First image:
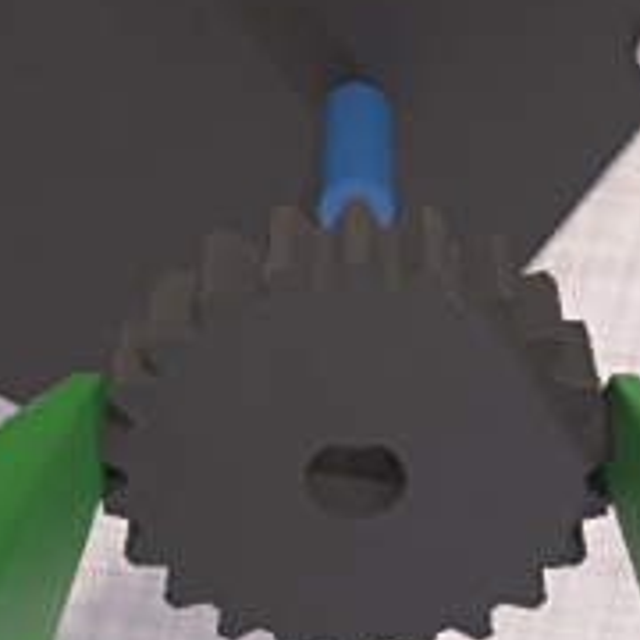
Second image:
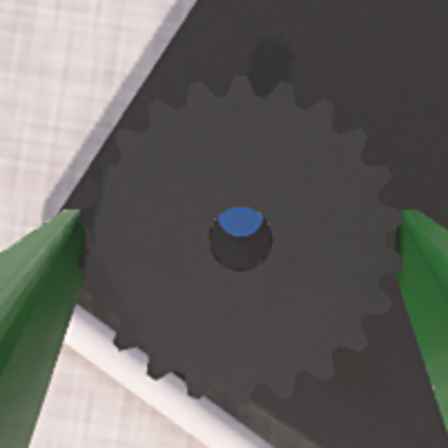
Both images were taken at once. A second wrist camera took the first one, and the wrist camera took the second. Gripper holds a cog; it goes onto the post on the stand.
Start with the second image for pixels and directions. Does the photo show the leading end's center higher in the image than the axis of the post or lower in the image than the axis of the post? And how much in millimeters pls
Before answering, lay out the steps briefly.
Leading end at [240, 237], post at [240, 213]
Gap along the axis ≈ 44.2 mm
Pushed straight on, it lands at [240, 224]
Its miss has a component of 11.0 px down in the image
Scale that way ≈ 5.03 px/mm
Offset = 11.0 / 5.03 = 2.2 mm
So: 2.2 mm lower

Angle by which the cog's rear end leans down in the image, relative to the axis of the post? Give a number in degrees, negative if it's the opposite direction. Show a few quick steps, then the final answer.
Leading end at [240, 237]
10 mm back along its center line: [240, 239]
If it were straight, that would be at [240, 240]
The difference has a component of 1.7 px up in the image
At about 6.7 px/mm, that's 1.7 / 6.7 = 0.3 mm
Its rear end leans asin(0.3 / 10) = 2° that way, so its leading end points down in the image
So: -2

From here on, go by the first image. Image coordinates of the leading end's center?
[355, 410]

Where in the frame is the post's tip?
[355, 212]

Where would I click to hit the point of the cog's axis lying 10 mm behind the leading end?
[355, 474]

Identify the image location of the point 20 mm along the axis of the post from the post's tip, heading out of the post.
[355, 299]

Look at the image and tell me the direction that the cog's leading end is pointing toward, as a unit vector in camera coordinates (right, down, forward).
[0.00, -0.54, 0.84]

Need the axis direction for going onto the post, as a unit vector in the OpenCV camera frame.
[0.00, -0.52, 0.85]

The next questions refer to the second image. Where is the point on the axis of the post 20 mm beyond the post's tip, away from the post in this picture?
[240, 217]

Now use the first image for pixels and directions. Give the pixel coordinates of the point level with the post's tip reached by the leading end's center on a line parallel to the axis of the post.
[355, 196]
